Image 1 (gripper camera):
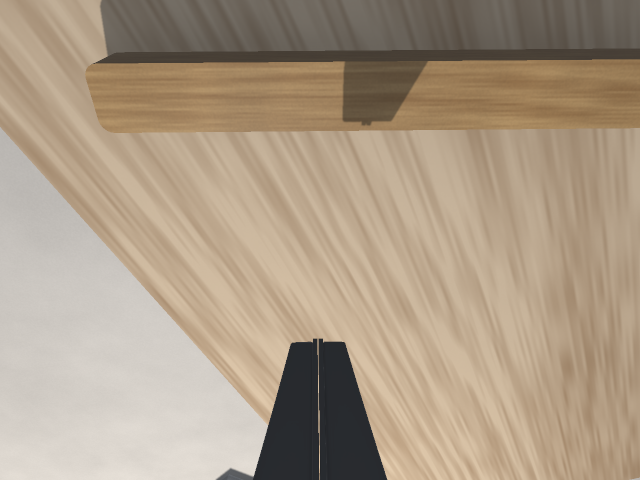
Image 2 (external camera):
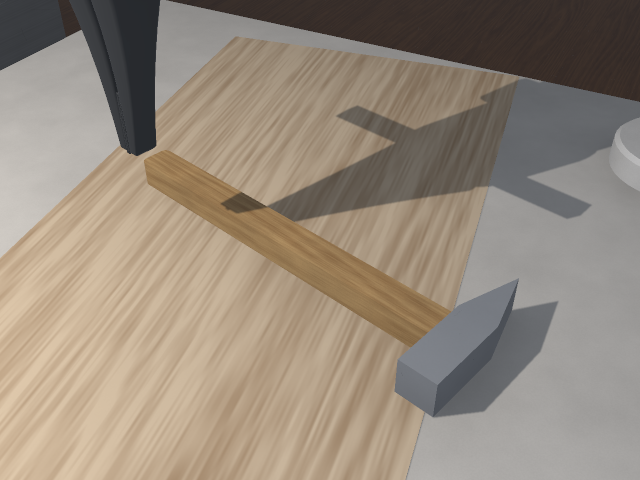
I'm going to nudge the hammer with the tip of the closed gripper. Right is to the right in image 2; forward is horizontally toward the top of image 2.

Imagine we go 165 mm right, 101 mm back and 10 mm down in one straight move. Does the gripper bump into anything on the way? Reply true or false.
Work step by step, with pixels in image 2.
Path of the gripper's tip: [139, 148] to [463, 283]
Height above the table: 74 mm to 64 mm
Nothing is in the way.
Answer: false
